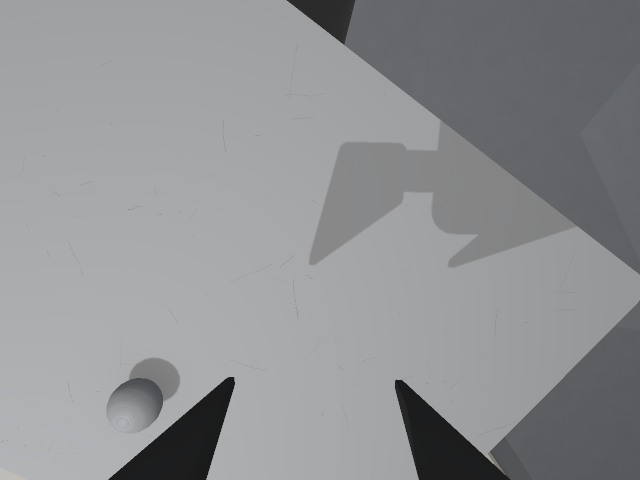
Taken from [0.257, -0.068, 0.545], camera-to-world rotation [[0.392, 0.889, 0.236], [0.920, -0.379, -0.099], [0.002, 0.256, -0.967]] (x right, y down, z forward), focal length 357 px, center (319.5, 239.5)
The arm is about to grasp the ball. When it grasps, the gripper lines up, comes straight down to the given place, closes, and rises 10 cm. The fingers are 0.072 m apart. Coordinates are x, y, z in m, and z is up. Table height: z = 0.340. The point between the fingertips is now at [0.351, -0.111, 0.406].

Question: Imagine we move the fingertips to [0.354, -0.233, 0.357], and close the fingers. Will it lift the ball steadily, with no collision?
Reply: Yes.

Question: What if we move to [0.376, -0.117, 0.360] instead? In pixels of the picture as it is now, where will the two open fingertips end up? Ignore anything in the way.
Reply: [261, 368] and [382, 370]

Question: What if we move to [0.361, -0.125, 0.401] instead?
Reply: [220, 401] and [371, 403]

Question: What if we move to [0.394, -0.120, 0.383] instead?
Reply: [264, 423] and [396, 425]

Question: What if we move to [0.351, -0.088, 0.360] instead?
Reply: [288, 315] and [415, 317]

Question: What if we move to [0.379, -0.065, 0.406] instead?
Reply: [351, 397] and [509, 399]

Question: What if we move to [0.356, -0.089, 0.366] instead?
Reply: [290, 328] and [419, 330]

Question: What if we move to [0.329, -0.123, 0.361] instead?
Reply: [216, 306] and [344, 308]

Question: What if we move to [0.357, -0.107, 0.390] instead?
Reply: [254, 369] and [400, 371]
